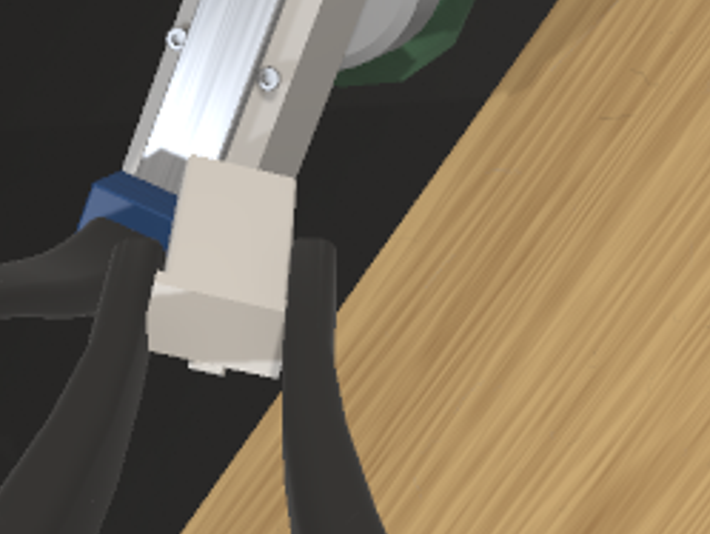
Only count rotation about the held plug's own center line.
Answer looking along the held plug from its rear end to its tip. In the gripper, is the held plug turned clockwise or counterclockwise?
Clockwise

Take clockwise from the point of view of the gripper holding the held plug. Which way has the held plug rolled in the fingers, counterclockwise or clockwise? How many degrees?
15 degrees clockwise
